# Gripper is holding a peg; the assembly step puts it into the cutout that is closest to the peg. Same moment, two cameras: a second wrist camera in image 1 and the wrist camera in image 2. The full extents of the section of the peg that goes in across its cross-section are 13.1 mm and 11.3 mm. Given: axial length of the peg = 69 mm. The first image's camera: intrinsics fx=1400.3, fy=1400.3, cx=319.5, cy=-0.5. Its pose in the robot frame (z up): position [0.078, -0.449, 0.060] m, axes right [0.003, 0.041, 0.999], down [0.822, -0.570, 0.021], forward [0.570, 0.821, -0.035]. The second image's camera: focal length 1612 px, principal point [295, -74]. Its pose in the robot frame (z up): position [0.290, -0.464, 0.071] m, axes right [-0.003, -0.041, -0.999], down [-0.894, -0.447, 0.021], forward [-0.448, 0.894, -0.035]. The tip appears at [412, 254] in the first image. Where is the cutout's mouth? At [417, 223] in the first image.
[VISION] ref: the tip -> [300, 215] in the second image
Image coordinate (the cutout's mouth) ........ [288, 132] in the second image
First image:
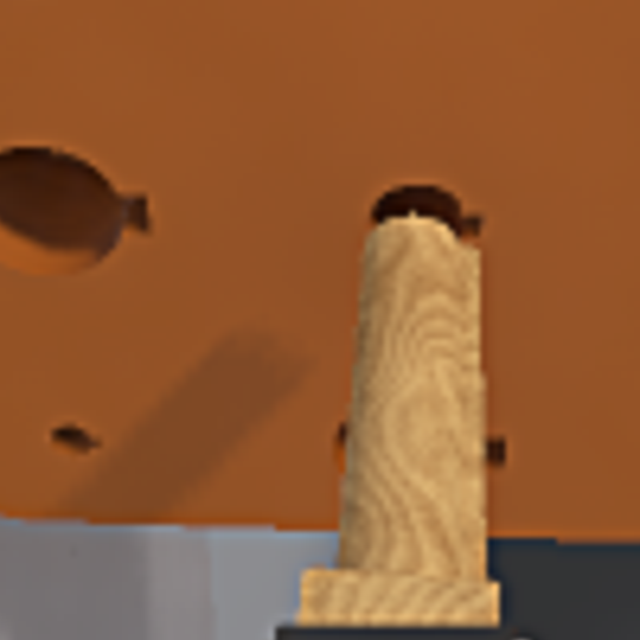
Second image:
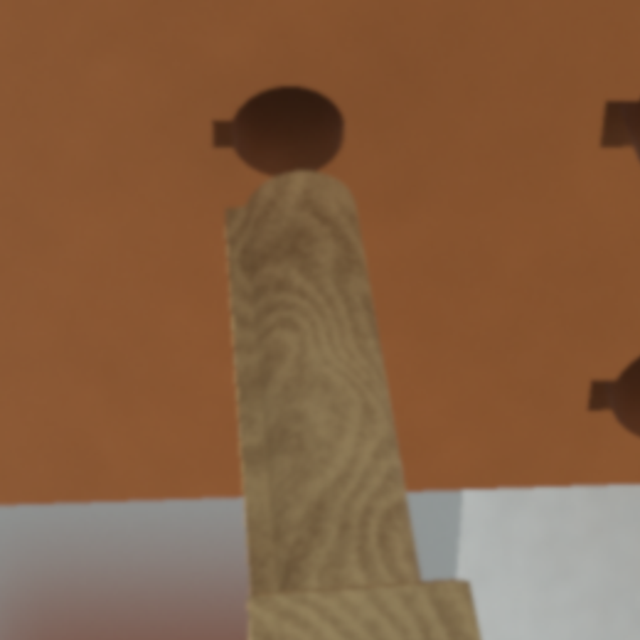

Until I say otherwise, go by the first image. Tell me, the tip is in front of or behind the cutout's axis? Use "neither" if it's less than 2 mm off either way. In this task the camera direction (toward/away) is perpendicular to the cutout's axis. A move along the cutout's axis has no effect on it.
In front

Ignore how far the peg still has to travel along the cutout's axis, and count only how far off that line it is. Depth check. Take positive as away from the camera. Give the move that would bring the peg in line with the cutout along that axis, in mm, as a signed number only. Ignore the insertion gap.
+3
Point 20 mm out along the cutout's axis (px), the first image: [421, 341]
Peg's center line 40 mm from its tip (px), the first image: [400, 549]
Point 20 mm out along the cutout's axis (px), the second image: [296, 267]
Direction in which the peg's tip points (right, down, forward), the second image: [-0.08, -0.51, 0.86]
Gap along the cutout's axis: 9 mm
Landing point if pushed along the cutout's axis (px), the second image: [296, 155]
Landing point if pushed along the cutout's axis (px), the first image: [411, 203]
